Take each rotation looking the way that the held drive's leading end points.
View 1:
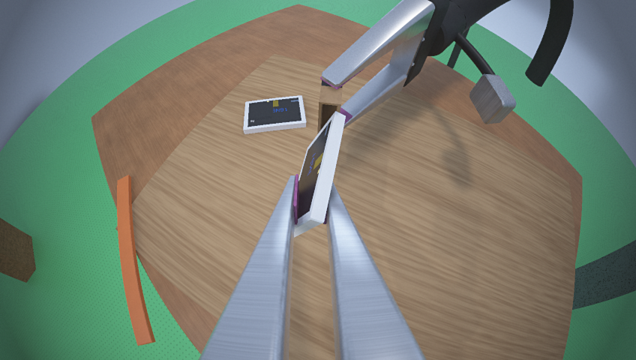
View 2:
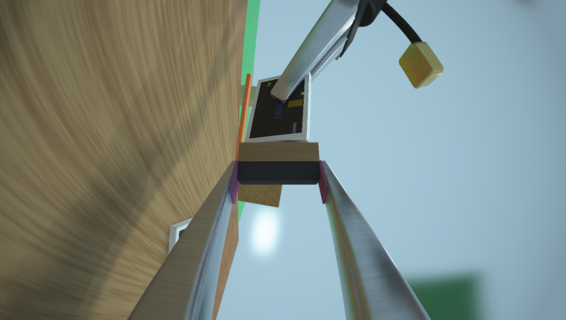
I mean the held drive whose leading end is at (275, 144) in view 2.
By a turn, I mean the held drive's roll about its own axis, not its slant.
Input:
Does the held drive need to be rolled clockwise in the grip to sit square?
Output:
no
